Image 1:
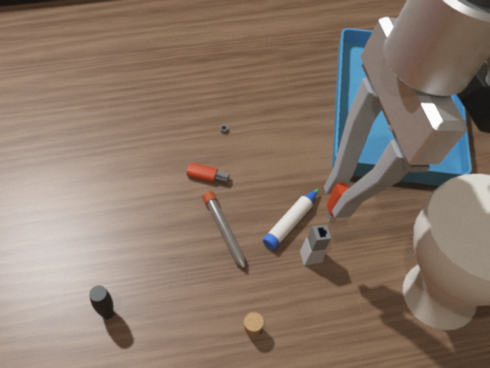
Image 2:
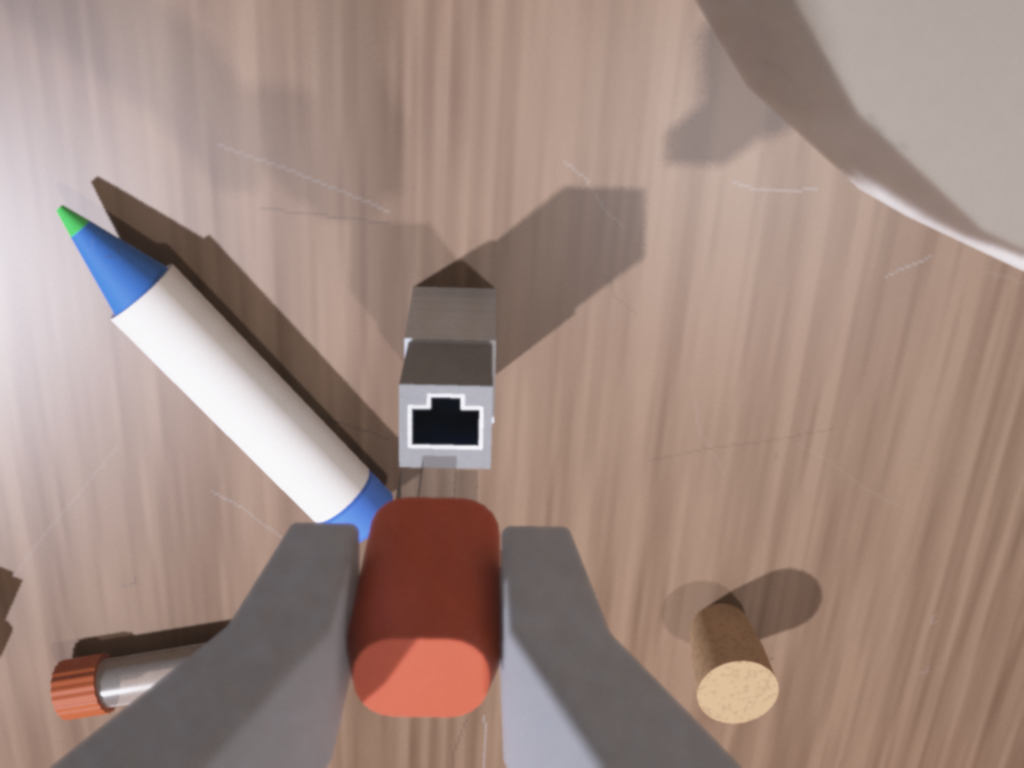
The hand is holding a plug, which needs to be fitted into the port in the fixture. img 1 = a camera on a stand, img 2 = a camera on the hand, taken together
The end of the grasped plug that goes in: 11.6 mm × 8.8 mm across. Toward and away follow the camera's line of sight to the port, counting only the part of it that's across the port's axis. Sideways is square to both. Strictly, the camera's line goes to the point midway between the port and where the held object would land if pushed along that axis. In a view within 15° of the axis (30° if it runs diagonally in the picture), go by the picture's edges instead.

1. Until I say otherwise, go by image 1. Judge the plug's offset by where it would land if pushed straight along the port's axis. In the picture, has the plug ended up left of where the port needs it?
No

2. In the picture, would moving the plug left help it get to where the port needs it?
Yes

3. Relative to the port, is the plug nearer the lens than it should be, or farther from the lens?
Farther

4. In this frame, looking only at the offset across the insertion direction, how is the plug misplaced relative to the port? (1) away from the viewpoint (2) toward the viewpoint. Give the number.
1
